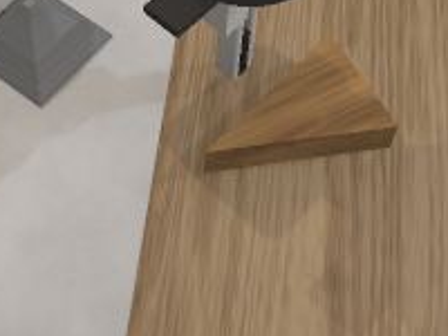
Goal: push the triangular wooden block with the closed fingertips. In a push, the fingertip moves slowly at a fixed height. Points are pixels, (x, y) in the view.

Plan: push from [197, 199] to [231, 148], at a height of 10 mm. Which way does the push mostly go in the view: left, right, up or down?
up

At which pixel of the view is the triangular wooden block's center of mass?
[309, 113]

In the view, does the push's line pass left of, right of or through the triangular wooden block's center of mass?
Left of it

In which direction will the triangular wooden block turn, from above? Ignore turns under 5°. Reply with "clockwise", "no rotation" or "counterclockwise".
clockwise
